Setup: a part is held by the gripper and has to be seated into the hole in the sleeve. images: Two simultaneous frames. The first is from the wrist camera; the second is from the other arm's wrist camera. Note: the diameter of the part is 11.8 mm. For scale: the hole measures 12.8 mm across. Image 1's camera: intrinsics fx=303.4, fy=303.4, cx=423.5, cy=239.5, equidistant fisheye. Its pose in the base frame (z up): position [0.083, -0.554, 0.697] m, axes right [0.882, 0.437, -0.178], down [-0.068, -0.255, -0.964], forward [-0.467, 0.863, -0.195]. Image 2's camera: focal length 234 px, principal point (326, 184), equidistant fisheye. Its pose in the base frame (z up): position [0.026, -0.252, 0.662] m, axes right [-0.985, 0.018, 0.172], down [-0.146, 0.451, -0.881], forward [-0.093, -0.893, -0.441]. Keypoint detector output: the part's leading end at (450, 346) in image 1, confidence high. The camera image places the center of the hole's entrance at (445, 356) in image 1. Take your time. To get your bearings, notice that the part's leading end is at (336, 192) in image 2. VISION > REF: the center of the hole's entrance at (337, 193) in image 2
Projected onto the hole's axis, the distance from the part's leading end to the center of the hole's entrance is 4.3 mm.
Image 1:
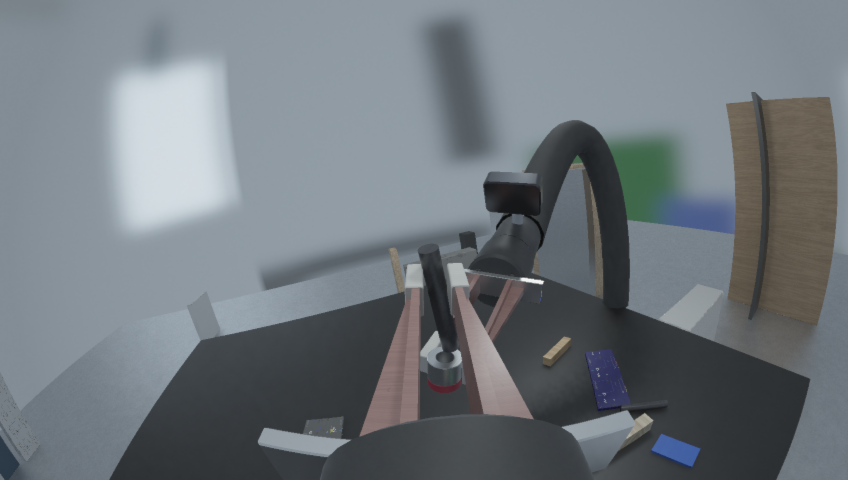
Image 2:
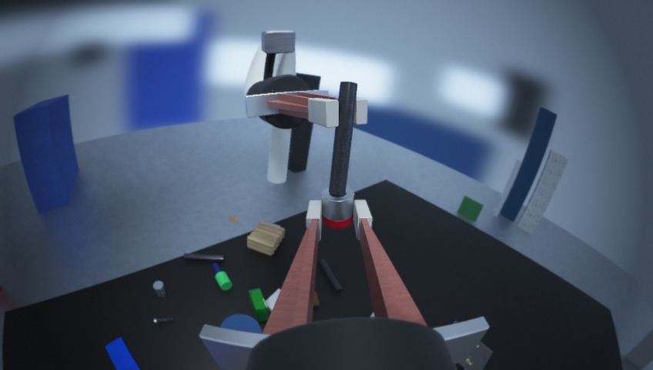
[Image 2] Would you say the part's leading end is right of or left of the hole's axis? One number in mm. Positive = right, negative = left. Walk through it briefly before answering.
Leading end at (336, 192), hole at (337, 193)
Gap along the axis ≈ 4.3 mm
Pushed straight in, it lands at (336, 197)
Its miss has a component of 0.8 px left
Scale that way ≈ 1.39 px/mm
Offset = 0.8 / 1.39 = 0.6 mm
=> -0.6
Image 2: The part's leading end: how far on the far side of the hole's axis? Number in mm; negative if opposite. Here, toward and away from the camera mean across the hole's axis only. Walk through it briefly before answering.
Image 2: leading end at (336, 192), hole at (337, 193)
Image 1: leading end at (450, 346), hole at (445, 356)
Let g be the gap along the axis, d the offset away from image 2's camera, and s the offset to the right in image 2
s ≈ -0.6 mm
In image 2 it looks 0.7 mm out along the axis: 0.89 g + 0.45 d = 0.7
In image 1 it looks 7.3 mm out along the axis: 0.77 g - 0.58 d + 0.28 s = 7.3
Solving: g = 4.4 mm, d = -7.1 mm
=> -7.1
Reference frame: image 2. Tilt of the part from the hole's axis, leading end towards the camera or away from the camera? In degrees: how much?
11 degrees towards
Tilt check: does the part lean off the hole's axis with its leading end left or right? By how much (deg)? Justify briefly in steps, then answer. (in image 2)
Leading end at (336, 192)
50 mm back along its center line: (345, 119)
If it were straight, that would be at (336, 120)
The difference has a component of 8.5 px right
At about 1.55 px/mm, that's 8.5 / 1.55 = 5.5 mm
Its tail end leans asin(5.5 / 50) = 6° that way, so its leading end points left
=> 6 degrees left
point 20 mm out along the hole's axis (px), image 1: (445, 333)
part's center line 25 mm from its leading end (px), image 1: (444, 318)
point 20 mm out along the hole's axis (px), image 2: (337, 167)
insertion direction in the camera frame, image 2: [0.02, 0.91, 0.42]
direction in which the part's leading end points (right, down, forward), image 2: [-0.10, 0.96, 0.25]
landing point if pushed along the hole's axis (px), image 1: (450, 351)
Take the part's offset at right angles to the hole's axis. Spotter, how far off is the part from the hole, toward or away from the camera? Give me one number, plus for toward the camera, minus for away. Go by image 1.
-6.1 mm
